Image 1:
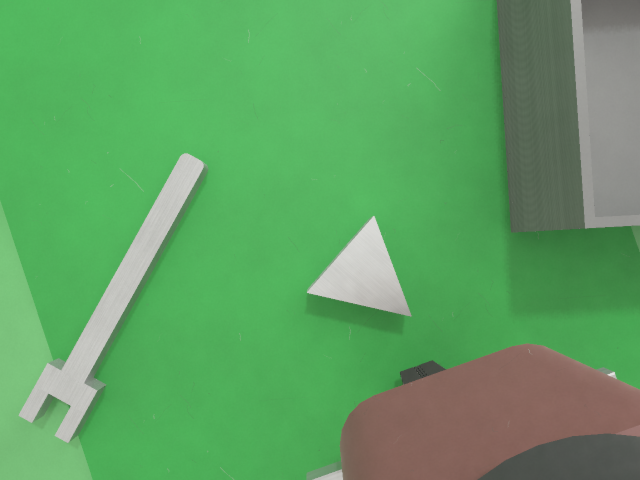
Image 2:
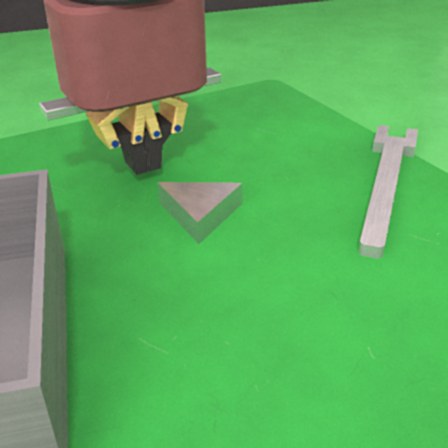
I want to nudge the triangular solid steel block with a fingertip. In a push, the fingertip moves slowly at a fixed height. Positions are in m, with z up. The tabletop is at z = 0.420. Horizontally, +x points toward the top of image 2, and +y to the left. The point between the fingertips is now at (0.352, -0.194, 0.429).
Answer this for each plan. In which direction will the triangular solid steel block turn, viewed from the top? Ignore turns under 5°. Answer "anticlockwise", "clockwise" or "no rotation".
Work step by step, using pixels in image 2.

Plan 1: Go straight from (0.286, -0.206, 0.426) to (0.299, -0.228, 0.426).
Center of mass: (199, 205)
Path: (150, 224) to (190, 211)
The line of the push goes through the center of mass.
That leaves almost no lever to turn it.
Answer: no rotation
